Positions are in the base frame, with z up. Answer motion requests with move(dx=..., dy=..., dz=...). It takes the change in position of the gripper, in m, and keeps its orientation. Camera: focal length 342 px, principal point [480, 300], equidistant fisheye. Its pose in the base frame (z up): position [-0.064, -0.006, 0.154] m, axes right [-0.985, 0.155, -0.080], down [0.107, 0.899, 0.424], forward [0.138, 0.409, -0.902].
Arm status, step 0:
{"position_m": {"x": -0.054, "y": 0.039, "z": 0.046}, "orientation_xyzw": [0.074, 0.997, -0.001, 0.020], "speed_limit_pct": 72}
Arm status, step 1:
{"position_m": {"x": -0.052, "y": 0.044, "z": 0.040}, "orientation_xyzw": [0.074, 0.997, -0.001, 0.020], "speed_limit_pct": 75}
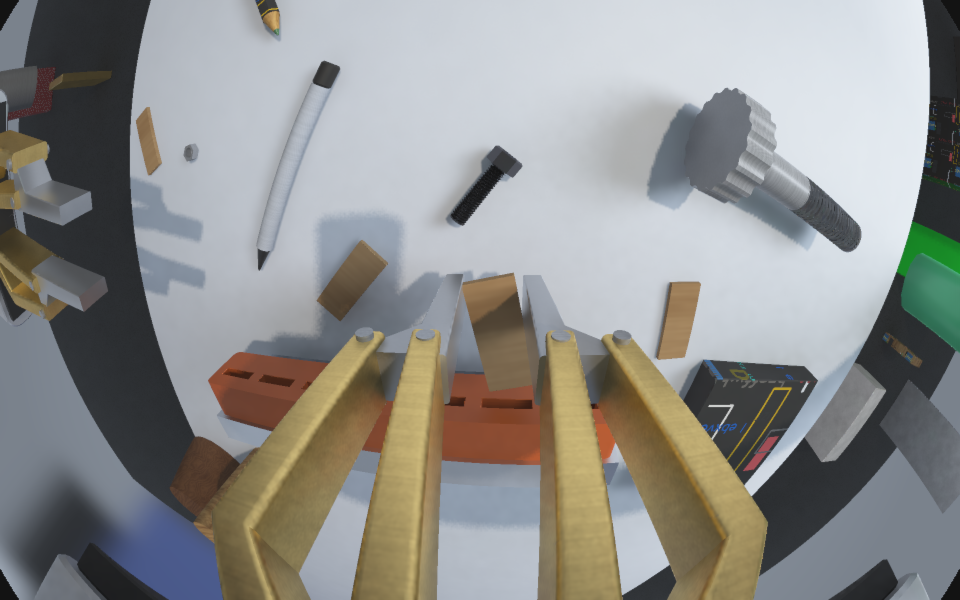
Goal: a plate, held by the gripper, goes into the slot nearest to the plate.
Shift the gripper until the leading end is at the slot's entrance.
move(dx=0.003, dy=0.007, dz=0.003)
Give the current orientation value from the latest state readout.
[0.074, 0.997, -0.001, 0.020]
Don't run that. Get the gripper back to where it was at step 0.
move(dx=-0.002, dy=-0.005, dz=0.006)
